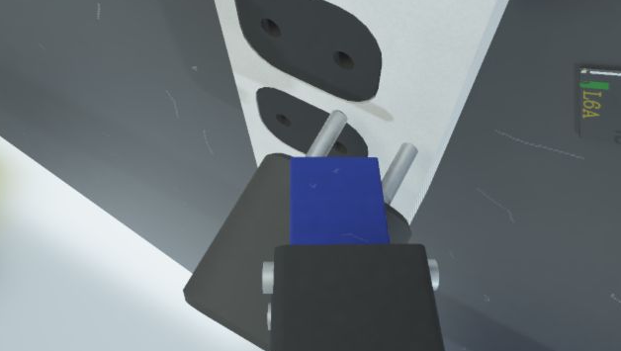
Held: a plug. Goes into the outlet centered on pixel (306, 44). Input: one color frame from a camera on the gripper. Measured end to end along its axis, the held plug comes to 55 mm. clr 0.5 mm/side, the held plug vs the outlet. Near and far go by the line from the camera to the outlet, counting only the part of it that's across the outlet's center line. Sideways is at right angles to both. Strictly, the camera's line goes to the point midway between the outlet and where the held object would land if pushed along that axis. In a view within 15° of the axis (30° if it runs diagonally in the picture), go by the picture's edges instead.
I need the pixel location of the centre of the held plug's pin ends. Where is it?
[375, 129]
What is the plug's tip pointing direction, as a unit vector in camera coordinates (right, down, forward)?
[0.48, -0.85, 0.22]
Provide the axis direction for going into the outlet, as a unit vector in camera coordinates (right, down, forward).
[0.47, -0.79, 0.38]
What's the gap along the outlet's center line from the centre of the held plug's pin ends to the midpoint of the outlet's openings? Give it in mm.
4 mm
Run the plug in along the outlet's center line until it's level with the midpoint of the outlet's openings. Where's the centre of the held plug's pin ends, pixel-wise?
[383, 116]
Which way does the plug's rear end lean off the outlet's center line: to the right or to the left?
Right
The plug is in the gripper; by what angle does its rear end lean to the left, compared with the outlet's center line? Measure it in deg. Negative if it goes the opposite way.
-3
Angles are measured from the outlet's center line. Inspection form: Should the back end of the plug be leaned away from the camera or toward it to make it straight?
The back end should be leaned 10° toward the camera.
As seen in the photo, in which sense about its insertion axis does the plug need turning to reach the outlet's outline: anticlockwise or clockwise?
clockwise
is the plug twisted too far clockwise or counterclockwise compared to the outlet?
counterclockwise
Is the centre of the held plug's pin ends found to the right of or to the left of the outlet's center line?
Right
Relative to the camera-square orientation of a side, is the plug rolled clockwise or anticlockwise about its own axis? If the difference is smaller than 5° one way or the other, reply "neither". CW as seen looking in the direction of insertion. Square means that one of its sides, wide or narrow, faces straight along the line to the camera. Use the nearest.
Anticlockwise
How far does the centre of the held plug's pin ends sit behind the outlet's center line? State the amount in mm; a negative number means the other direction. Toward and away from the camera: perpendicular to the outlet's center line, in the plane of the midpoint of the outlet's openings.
+6
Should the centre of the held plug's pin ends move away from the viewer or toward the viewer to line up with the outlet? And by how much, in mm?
Toward, 6 mm
